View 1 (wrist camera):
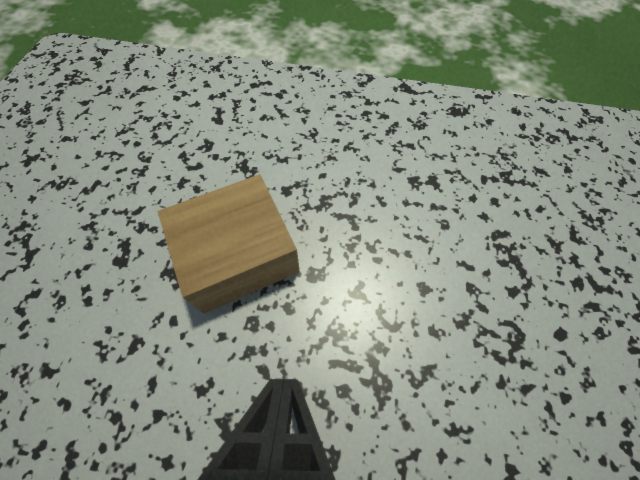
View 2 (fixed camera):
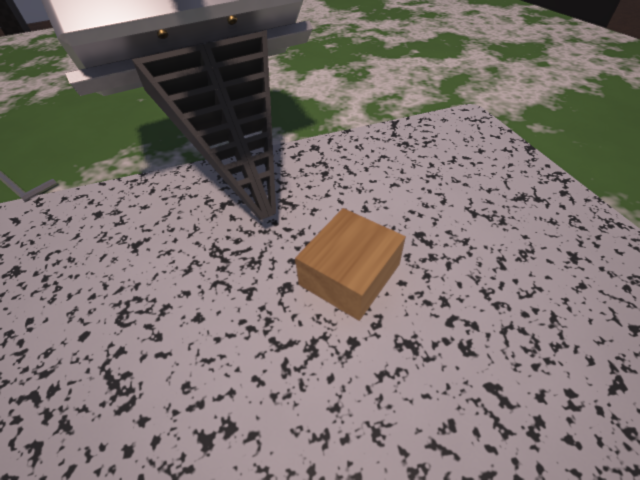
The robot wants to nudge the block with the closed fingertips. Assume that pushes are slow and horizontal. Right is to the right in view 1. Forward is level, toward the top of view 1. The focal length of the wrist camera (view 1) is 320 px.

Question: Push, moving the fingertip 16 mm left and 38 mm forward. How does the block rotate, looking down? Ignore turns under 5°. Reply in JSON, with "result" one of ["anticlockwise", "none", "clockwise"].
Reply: {"result": "none"}

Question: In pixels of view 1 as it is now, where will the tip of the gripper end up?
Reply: [244, 272]

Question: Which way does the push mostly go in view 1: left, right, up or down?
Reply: up

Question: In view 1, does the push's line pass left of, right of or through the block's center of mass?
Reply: Through it
